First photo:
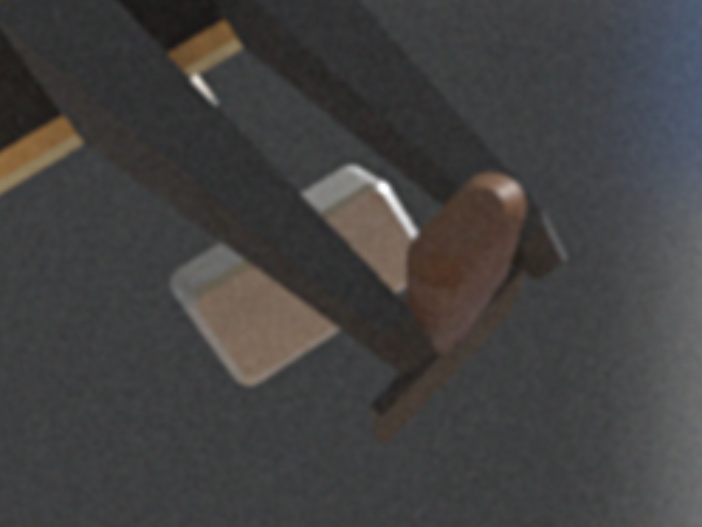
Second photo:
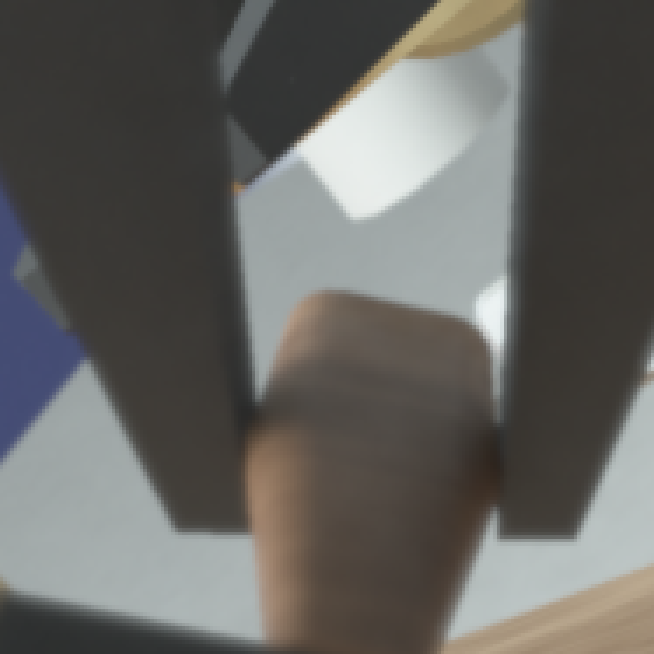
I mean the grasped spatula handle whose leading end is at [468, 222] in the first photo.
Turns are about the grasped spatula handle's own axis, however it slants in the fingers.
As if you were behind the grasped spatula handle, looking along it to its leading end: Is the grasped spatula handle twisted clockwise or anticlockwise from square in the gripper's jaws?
clockwise
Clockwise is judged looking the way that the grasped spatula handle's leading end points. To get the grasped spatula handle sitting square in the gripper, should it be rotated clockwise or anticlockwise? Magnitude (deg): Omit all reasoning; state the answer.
anticlockwise, 11°
